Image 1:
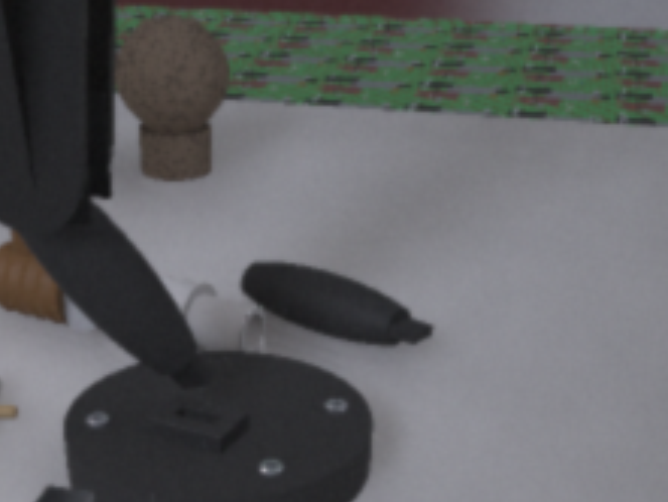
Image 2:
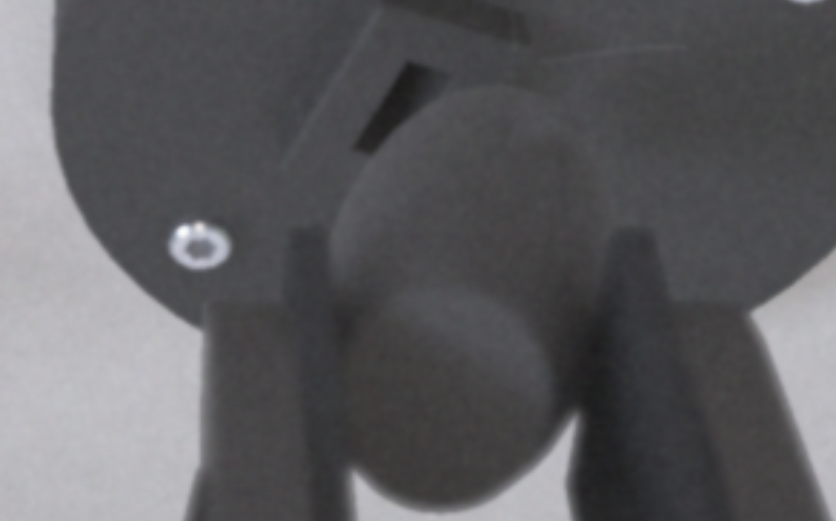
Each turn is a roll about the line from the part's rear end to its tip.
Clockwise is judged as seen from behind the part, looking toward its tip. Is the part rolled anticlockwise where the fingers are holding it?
no
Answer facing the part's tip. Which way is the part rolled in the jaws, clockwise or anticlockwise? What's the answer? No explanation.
anticlockwise
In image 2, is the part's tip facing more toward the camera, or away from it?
away
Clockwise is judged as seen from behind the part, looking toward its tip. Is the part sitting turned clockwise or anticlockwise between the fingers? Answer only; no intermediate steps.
clockwise
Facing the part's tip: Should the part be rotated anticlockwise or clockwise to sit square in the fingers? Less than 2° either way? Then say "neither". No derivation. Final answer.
clockwise
